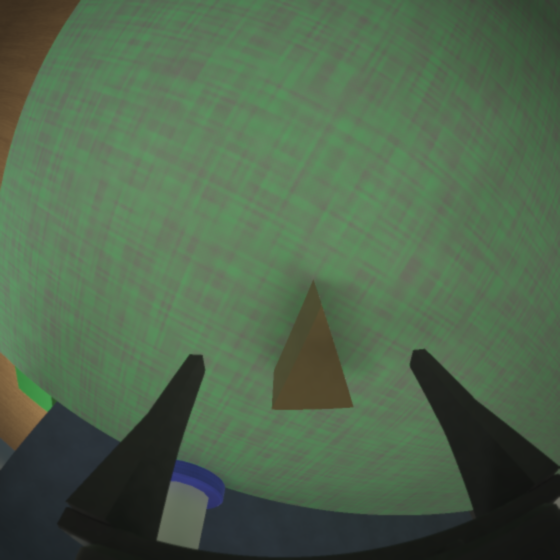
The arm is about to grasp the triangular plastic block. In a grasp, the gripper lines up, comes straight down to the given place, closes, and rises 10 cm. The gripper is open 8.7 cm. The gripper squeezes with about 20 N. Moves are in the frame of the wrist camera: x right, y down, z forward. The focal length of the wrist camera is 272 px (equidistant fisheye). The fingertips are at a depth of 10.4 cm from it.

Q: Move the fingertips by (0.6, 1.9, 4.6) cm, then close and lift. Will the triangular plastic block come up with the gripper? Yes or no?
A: Yes

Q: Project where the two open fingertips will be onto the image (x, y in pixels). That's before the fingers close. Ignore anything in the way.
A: (237, 370) and (383, 366)

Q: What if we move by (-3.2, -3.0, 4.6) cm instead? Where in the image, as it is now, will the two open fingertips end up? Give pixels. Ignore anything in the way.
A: (173, 286) and (323, 285)

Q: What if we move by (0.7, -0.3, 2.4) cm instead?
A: (230, 342) and (402, 338)

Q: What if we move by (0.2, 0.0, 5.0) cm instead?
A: (229, 337) and (376, 335)

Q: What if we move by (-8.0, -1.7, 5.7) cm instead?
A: (117, 305) and (239, 307)
